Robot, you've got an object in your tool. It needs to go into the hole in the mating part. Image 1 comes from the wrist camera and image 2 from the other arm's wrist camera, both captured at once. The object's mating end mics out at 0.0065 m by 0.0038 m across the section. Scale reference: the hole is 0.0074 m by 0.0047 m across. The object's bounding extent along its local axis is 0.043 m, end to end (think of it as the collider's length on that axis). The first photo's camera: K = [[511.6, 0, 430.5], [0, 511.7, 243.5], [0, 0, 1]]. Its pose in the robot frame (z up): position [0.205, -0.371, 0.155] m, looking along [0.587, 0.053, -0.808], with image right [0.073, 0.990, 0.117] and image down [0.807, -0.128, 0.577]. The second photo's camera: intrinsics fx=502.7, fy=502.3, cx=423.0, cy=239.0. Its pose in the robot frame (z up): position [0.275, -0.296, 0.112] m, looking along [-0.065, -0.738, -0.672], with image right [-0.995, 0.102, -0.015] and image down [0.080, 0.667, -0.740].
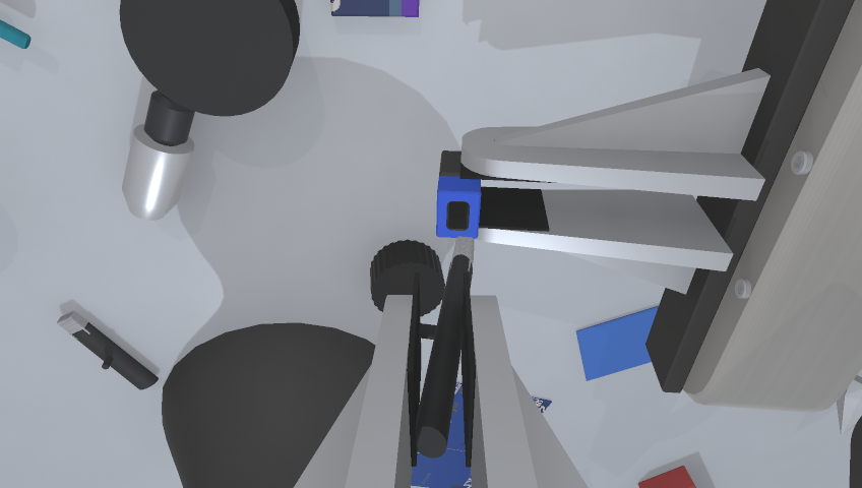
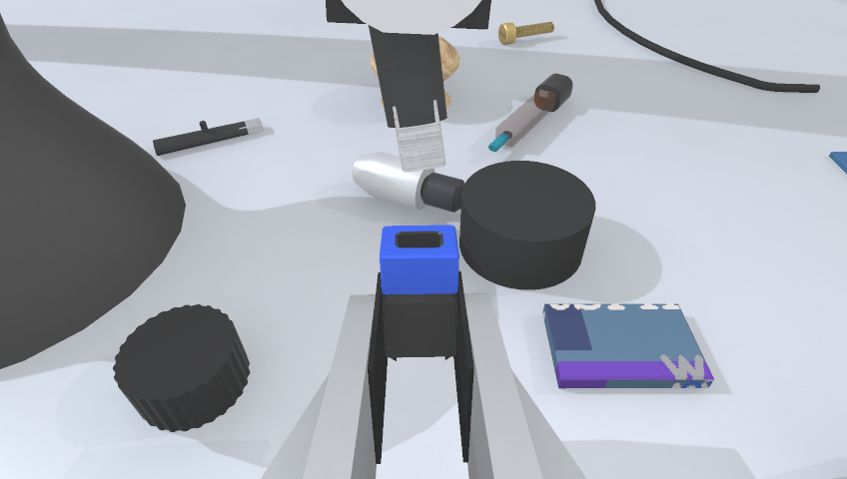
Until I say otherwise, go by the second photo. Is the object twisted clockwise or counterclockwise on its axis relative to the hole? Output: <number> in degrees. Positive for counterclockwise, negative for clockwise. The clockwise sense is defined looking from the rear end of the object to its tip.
+1

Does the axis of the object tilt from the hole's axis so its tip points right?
Yes

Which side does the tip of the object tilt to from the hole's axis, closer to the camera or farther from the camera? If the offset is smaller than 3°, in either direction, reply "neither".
Closer

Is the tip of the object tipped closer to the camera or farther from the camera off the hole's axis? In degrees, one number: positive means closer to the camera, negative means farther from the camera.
+6

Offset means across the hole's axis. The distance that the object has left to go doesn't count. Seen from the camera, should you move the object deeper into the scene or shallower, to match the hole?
Deeper
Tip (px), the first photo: [465, 247]
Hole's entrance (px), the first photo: [457, 216]
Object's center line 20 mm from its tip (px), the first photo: [451, 321]
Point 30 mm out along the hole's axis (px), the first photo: [454, 300]
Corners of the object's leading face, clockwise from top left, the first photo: [456, 235], [474, 237], [473, 259], [456, 258]
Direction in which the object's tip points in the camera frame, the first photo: [0.17, -0.67, 0.73]
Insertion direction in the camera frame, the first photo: [0.06, -0.57, 0.82]
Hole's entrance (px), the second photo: [419, 239]
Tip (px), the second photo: [423, 166]
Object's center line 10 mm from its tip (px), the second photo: [413, 98]
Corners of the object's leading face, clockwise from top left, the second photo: [402, 165], [444, 159], [446, 166], [402, 173]
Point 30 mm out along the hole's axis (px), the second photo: [416, 51]
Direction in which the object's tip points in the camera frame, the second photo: [0.14, 0.89, 0.43]
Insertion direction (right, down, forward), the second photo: [0.01, 0.85, 0.53]
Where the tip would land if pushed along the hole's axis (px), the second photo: [424, 245]
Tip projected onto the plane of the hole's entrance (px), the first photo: [465, 213]
